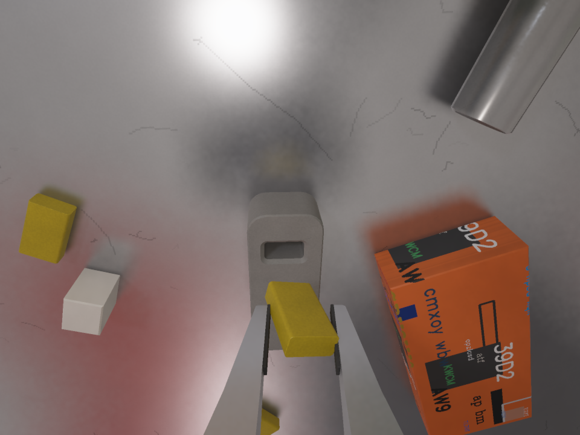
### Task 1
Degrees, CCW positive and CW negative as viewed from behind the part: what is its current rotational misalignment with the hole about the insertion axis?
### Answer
-14°

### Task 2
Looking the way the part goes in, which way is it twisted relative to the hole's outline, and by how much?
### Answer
Clockwise, 14°

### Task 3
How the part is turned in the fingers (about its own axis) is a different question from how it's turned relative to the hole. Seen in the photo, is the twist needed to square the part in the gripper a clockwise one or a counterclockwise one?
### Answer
It's a counterclockwise twist.

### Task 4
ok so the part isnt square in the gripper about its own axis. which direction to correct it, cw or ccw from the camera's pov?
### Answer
ccw

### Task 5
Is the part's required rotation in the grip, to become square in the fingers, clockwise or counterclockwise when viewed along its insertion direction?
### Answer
Counterclockwise

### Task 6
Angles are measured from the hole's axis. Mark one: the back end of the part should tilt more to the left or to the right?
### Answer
left
